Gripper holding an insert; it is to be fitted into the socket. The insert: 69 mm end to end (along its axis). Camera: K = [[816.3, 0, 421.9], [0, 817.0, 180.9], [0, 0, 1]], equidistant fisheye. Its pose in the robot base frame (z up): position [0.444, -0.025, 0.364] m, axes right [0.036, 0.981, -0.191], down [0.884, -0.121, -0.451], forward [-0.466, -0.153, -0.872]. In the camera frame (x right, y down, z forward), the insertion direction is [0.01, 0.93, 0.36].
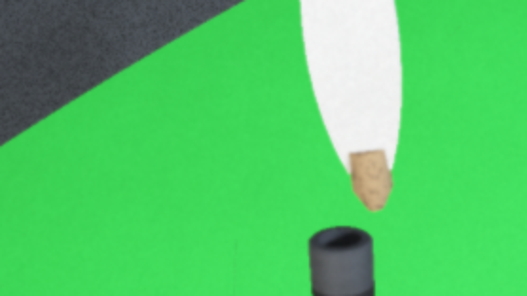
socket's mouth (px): (340, 238)
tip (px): (375, 206)
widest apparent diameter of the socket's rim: 44 px
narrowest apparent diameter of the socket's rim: 19 px
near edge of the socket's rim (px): (340, 247)
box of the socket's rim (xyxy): [318, 229, 362, 247]
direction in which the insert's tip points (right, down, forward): [0.10, 0.90, 0.43]
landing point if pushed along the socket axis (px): (377, 249)

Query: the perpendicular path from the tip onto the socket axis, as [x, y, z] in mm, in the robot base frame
[-2.7, -5.3, -1.2]

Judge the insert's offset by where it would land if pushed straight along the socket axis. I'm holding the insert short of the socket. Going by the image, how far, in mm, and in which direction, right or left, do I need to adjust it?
5 mm, left

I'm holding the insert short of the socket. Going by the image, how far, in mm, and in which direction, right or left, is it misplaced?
5 mm, right

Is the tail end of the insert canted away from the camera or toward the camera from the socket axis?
toward

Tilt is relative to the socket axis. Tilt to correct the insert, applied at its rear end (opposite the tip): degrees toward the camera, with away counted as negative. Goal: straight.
-4°

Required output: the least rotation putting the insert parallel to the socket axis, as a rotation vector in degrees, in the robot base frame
[-4, -5, -3]

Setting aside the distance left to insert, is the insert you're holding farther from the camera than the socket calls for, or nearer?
Nearer

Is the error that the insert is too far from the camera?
No

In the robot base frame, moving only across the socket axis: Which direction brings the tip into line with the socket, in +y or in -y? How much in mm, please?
-y, 5 mm

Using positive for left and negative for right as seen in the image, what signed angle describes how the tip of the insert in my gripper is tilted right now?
-6°

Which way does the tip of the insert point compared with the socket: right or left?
Right
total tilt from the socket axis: 7°
